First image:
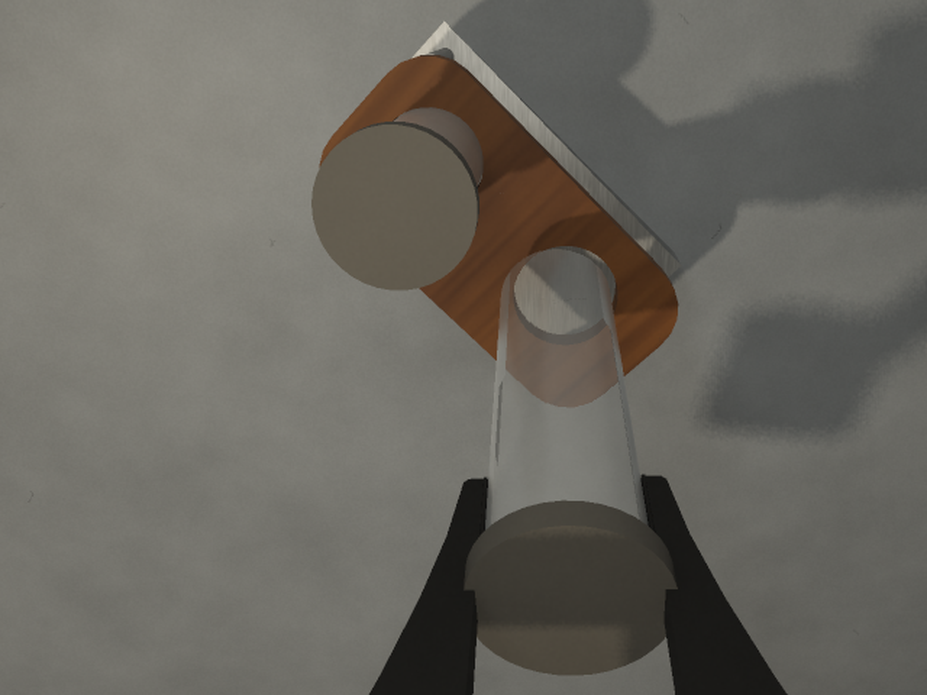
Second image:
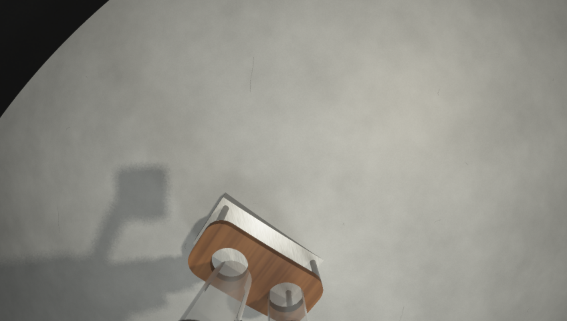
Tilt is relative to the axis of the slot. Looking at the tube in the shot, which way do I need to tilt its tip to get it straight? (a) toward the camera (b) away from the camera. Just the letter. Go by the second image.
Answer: a

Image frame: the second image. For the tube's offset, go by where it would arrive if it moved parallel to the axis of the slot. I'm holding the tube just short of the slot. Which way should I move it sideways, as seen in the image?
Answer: Left.

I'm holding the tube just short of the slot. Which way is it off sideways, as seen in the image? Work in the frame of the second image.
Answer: Right.

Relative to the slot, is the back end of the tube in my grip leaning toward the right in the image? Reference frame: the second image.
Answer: No

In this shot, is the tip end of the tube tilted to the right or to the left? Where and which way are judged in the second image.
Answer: It's tilted to the right.

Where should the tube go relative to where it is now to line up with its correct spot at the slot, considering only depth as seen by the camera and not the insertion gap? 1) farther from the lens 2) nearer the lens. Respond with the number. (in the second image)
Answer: 2

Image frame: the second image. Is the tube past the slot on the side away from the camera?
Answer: Yes

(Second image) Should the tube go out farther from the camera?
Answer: No
